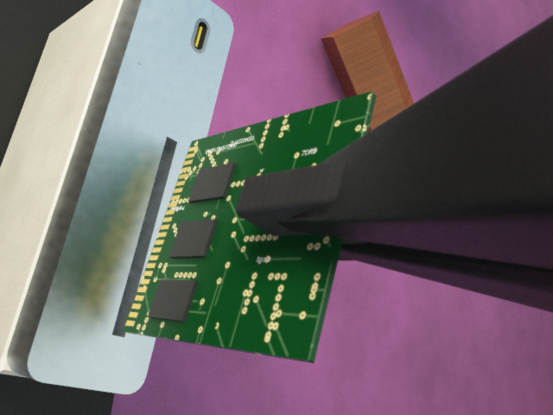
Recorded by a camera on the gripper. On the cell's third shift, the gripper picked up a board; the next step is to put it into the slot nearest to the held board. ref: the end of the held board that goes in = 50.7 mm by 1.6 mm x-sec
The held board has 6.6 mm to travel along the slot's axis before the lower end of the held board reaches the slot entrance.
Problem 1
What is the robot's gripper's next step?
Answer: Roll the board 6 degrees counterclockwise, as seen from its back end. Then push it straight in.

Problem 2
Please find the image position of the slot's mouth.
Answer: (146,232)

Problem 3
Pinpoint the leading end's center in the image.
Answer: (161,231)

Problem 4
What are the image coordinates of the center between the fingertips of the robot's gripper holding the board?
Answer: (282,221)

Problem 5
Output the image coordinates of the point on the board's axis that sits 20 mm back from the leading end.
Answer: (211,226)

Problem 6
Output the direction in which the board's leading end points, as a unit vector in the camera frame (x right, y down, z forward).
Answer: [-0.70, 0.08, 0.71]

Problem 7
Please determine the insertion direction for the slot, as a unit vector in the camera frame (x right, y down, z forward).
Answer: [-0.70, 0.08, 0.71]

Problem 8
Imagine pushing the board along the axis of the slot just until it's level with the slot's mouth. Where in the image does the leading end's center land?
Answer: (147,232)

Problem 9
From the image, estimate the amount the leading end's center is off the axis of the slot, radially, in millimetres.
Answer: 0.2
